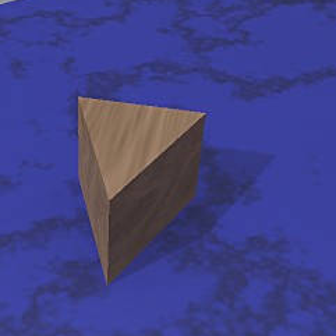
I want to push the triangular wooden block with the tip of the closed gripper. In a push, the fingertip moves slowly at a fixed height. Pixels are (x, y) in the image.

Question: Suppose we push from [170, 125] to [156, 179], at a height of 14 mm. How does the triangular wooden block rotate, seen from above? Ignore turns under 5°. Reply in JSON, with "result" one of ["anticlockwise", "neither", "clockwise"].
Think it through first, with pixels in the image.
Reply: In the image, it goes mostly down.
The center of mass is at [129, 176]. Projected to the push's height, it's at [128, 191].
The push's line passes right of the center of mass.
Pushing down, right of the center of mass, turns it clockwise.
Answer: {"result": "clockwise"}
